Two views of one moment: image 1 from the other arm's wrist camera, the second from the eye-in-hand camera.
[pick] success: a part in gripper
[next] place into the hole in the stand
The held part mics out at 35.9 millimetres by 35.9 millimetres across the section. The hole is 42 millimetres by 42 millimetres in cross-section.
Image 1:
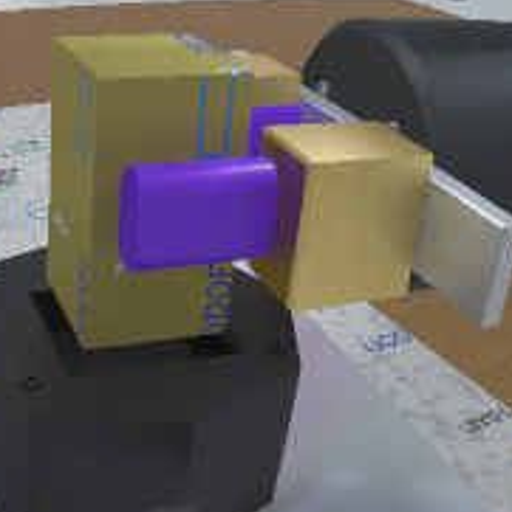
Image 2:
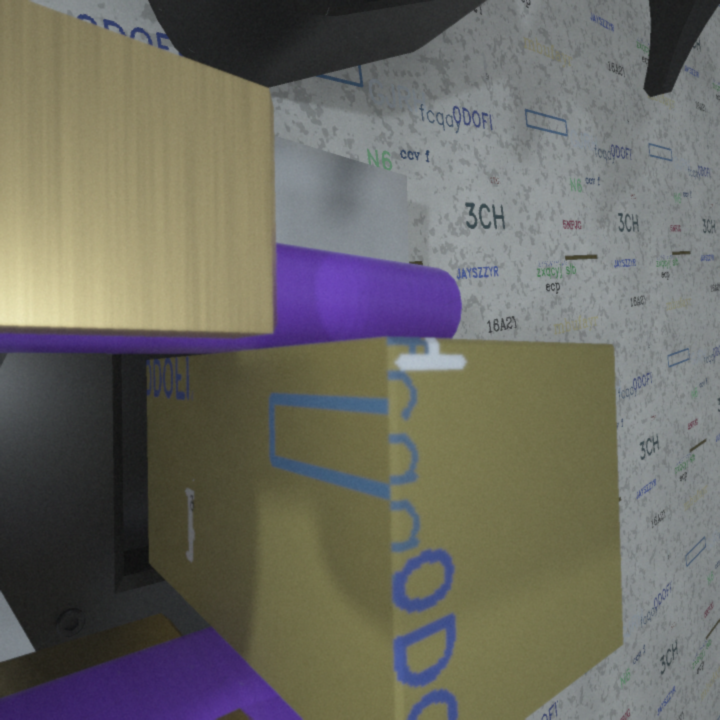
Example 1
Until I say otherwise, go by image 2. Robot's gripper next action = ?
It's lined up and straight, so guide it straight in.
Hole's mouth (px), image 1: (129, 315)
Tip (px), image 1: (131, 305)
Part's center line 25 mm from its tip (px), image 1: (138, 216)
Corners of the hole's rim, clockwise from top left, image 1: (31, 285), (176, 270), (237, 348), (73, 370)
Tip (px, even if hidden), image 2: (240, 449)
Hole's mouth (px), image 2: (235, 448)
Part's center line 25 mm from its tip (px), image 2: (307, 466)
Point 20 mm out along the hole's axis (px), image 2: (283, 461)
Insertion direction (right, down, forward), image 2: [-0.62, 0.03, 0.79]
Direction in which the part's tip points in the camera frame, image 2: [-0.62, 0.03, 0.79]
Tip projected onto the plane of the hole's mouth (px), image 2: (234, 447)
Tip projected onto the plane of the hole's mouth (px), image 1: (131, 316)
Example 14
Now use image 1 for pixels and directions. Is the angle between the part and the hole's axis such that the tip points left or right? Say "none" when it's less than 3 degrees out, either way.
none
